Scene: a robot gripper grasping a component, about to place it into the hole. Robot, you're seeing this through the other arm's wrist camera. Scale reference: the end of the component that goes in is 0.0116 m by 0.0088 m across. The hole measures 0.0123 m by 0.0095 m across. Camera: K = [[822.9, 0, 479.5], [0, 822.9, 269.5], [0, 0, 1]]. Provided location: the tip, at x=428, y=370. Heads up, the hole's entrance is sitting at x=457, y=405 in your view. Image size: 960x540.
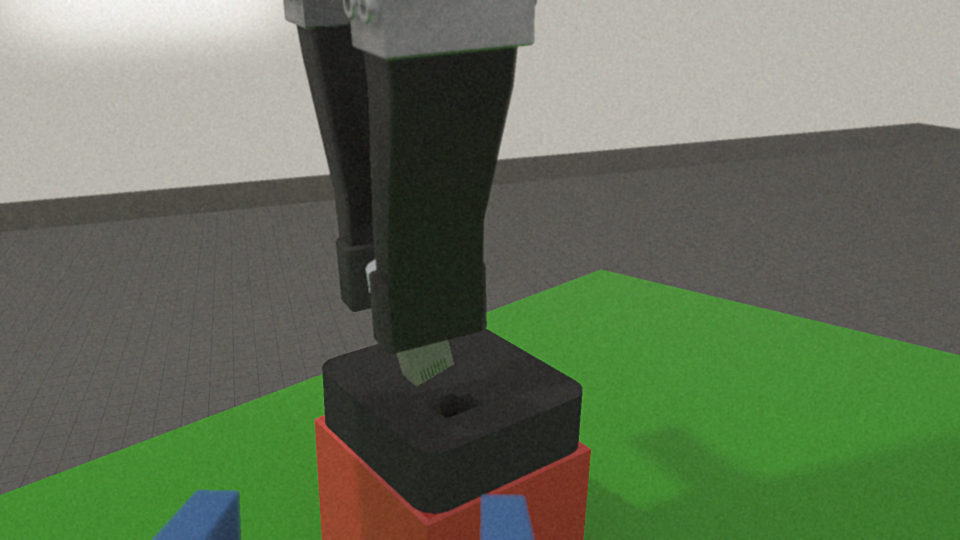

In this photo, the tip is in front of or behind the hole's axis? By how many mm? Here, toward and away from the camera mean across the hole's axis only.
5 mm in front
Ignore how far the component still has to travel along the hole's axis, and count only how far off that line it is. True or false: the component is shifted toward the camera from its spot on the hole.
True
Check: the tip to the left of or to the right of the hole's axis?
Left
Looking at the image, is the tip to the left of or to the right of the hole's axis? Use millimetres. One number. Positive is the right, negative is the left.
-7
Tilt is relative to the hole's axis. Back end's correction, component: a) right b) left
a
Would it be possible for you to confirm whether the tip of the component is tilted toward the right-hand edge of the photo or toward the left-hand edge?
It is tilted toward the right-hand edge.
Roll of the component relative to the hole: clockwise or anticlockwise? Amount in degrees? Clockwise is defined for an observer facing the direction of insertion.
4° clockwise
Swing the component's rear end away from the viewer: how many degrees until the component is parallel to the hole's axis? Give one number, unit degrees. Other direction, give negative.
10
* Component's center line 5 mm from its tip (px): x=424, y=354
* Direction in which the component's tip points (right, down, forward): [0.19, 0.83, 0.53]
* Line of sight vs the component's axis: 52°
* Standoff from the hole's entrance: 14 mm
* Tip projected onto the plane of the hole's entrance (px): x=428, y=416
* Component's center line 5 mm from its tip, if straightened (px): x=428, y=352
